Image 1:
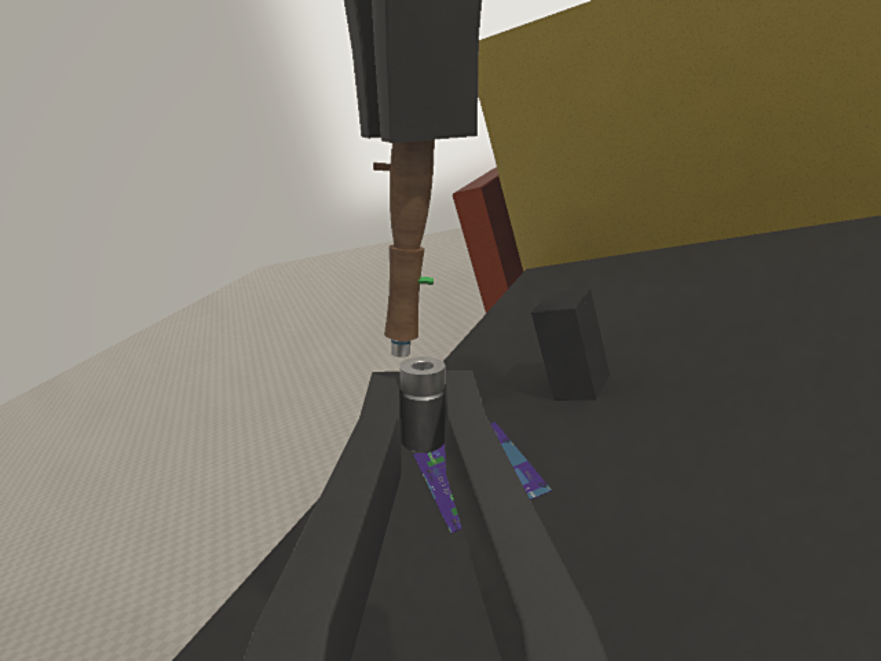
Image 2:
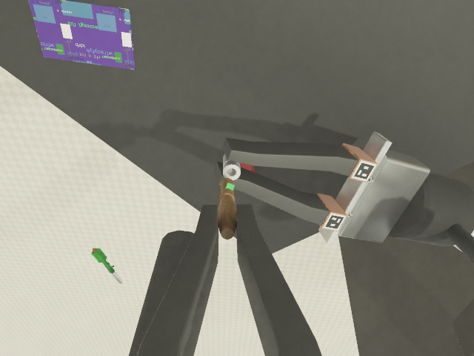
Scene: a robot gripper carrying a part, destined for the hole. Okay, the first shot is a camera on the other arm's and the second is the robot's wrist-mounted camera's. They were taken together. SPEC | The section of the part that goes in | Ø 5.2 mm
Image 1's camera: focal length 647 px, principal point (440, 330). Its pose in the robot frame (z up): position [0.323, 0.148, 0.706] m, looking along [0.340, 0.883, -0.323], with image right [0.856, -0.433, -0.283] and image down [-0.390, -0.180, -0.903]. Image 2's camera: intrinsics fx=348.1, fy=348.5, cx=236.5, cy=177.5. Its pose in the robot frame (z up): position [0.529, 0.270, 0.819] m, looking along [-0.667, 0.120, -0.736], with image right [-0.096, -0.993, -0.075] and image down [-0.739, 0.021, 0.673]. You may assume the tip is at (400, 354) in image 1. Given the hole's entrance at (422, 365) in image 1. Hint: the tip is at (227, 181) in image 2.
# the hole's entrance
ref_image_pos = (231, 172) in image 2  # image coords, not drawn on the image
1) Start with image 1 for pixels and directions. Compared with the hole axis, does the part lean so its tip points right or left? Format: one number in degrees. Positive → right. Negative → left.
-5

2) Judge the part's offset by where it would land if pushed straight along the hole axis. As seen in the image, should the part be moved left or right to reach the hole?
Right

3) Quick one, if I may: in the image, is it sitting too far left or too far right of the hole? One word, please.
left
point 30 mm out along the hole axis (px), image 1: (421, 256)
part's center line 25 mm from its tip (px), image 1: (405, 262)
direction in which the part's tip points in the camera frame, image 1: [-0.08, 0.95, 0.30]
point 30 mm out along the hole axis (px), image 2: (232, 194)
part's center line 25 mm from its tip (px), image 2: (227, 197)
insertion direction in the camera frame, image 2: [-0.03, -0.46, 0.89]
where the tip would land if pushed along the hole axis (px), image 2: (227, 179)
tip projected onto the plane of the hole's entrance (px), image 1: (400, 363)
